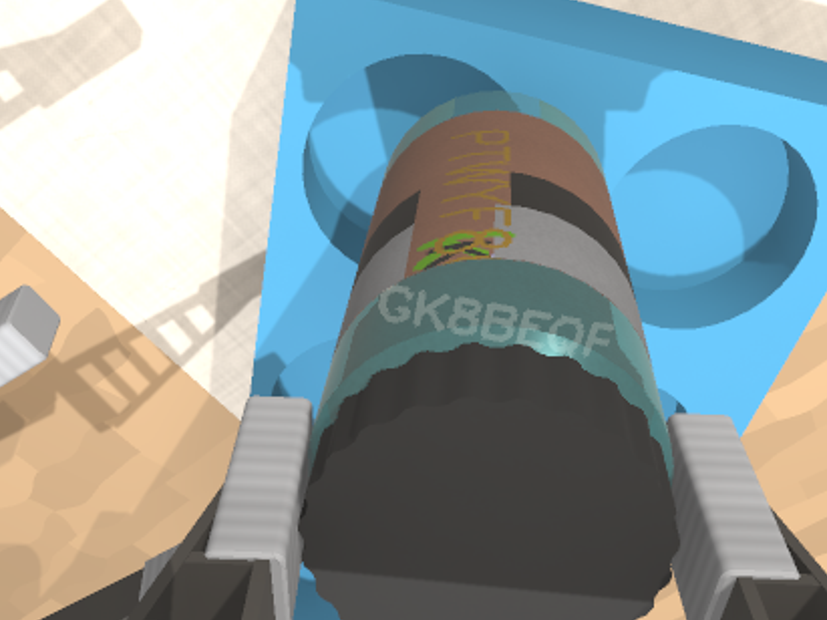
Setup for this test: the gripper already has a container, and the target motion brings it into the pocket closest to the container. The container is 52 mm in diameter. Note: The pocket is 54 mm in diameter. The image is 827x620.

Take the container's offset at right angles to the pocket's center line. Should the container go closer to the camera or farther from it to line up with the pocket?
Closer
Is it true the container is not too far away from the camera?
No
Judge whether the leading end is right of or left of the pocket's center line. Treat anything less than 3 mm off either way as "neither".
right
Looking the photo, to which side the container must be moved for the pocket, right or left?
Left
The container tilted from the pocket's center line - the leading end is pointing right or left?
right
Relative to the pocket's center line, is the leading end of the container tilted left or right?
right
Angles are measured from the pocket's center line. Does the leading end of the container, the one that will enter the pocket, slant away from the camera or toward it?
away
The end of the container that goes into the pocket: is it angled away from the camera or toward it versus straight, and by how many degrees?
Away from the camera, 3°
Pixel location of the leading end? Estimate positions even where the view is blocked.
[492, 204]
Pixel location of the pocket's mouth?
[419, 177]
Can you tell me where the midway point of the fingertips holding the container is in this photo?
[486, 445]
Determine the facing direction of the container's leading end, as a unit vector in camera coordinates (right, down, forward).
[0.07, -0.62, 0.78]
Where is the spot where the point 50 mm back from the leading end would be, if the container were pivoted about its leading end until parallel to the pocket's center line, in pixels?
[515, 318]
